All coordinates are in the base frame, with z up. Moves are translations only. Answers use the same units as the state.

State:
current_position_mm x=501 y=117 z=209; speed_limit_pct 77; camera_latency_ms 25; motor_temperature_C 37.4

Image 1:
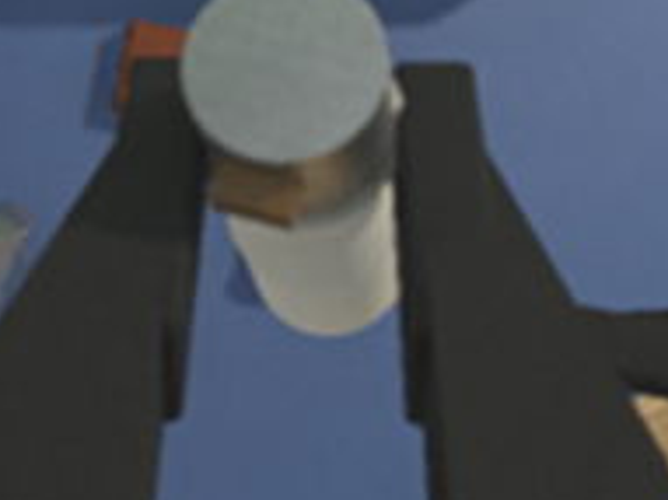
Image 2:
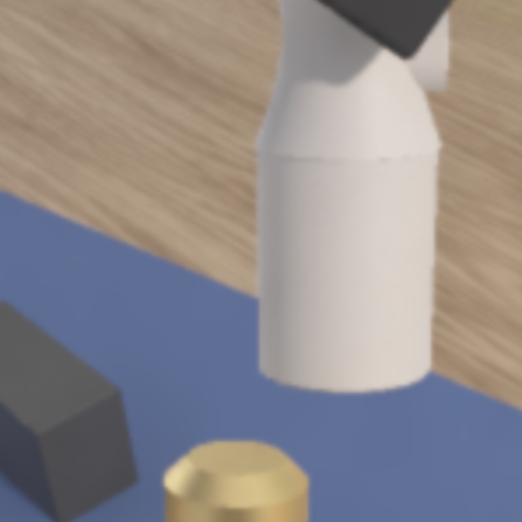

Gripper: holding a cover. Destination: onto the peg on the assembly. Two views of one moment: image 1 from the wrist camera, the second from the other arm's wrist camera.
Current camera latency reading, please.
25 ms
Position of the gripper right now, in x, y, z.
x=501 y=117 z=209
